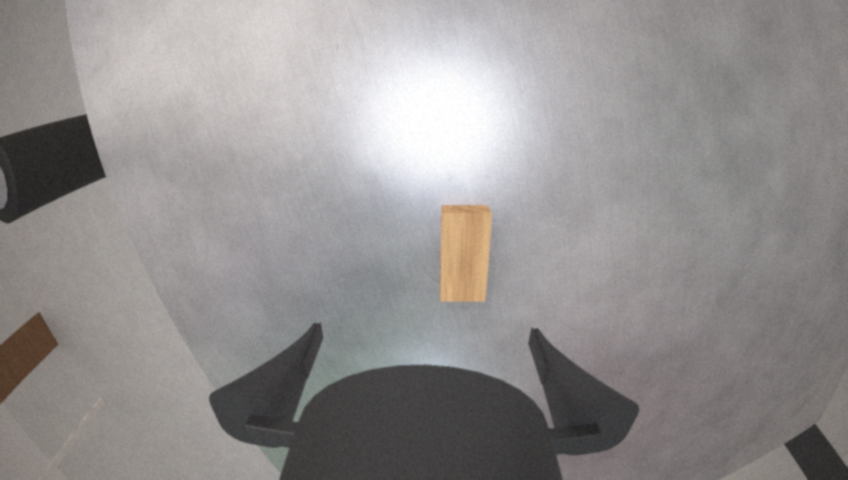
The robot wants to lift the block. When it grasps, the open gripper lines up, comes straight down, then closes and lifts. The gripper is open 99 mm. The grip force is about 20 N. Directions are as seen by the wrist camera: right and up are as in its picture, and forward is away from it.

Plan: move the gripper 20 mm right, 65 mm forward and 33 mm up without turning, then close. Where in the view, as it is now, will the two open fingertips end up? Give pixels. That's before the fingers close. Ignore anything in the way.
[378, 255] and [533, 259]

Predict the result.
It's held firmly, and lifts cleanly.

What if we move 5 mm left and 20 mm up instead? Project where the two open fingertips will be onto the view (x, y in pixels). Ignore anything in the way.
[311, 290] and [521, 295]

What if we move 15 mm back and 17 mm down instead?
[316, 374] and [535, 379]

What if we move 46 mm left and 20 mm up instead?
[235, 287] and [432, 296]

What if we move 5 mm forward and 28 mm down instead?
[327, 381] and [523, 385]

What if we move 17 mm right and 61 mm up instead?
[355, 202] and [563, 208]

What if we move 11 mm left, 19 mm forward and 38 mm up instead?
[309, 250] and [500, 255]

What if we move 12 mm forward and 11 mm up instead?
[327, 303] and [523, 308]

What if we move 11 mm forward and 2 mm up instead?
[327, 322] and [523, 327]
